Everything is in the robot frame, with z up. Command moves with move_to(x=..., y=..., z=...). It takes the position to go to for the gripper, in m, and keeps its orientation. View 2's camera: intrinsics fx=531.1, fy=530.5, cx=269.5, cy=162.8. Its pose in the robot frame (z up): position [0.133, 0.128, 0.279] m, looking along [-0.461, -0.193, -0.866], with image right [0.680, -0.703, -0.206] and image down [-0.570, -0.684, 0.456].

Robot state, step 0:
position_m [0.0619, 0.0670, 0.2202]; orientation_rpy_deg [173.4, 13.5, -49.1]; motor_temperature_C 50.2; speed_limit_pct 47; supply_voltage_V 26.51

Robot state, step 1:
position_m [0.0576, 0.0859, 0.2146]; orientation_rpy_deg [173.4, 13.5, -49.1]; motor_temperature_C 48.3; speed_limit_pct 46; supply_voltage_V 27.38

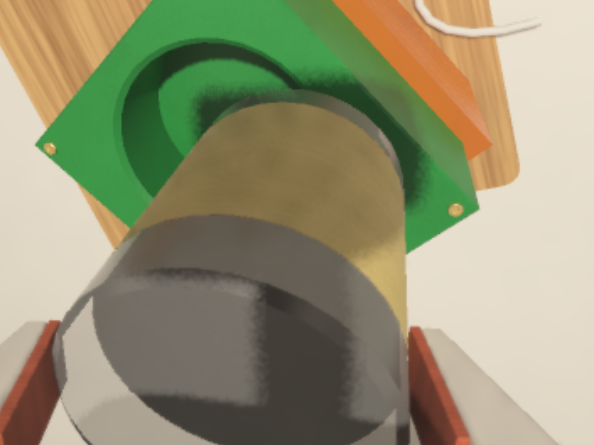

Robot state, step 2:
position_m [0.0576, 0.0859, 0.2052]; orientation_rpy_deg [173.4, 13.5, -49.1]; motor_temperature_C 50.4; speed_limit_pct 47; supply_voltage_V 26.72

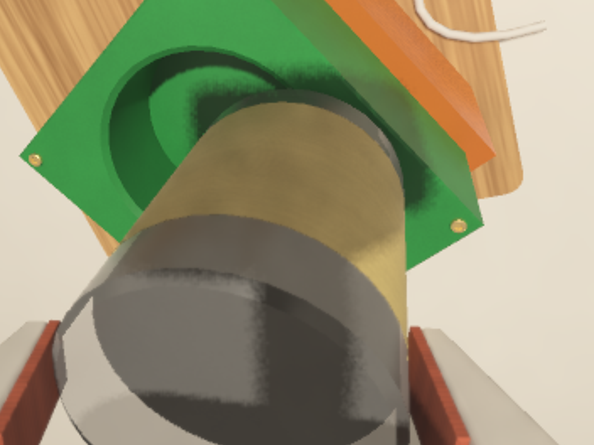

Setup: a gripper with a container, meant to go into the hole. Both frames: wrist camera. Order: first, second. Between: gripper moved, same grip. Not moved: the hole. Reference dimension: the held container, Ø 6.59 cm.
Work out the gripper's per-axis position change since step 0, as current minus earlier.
[-0.0043, 0.0189, -0.0150]

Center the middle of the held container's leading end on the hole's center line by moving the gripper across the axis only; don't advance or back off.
move_to(x=0.0406, y=0.1100, z=0.2052)
